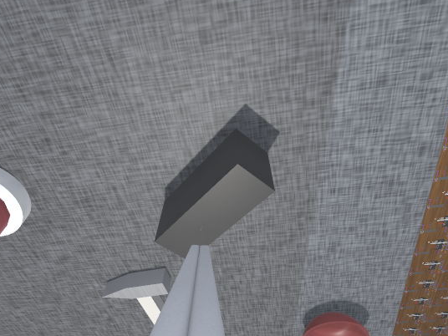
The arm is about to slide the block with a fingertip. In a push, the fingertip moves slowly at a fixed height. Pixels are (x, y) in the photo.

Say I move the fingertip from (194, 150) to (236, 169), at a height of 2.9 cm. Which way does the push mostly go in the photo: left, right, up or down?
right

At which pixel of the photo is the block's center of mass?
(211, 196)

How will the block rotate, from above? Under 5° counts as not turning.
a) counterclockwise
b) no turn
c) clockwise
c
